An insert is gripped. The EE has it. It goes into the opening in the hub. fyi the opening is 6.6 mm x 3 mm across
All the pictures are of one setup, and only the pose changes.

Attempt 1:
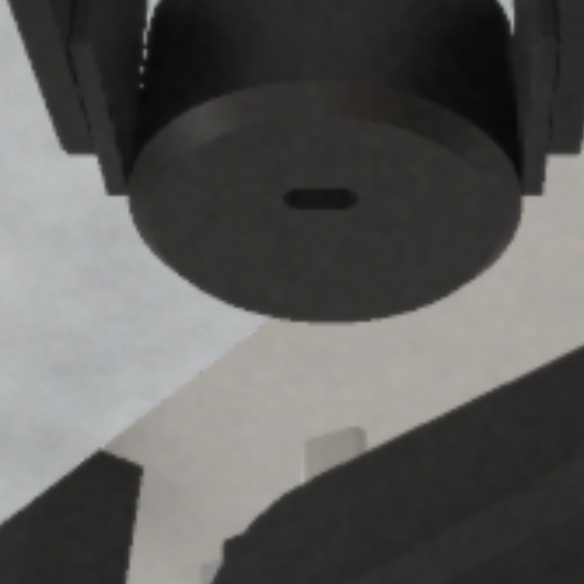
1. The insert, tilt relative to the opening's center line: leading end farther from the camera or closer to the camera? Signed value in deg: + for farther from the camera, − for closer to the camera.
+7

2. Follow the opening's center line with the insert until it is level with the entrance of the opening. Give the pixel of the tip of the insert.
(340, 217)

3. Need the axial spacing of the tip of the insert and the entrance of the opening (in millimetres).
22.3 mm

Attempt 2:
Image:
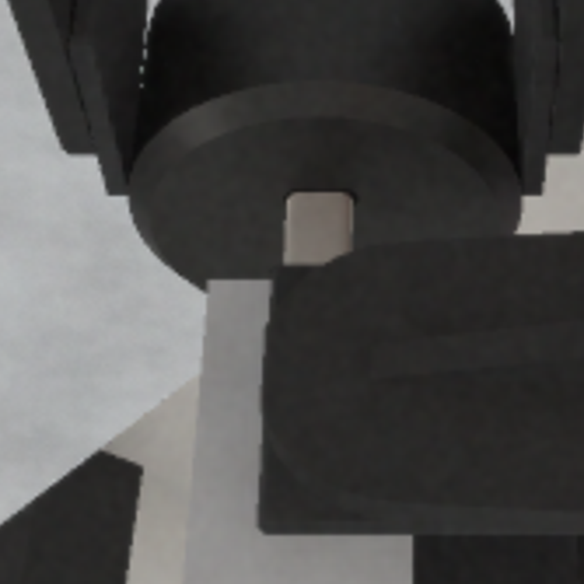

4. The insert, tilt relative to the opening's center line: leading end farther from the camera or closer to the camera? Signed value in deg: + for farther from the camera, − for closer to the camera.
0

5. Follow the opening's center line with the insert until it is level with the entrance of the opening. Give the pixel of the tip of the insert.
(320, 198)

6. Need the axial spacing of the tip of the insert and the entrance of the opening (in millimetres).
0.1 mm
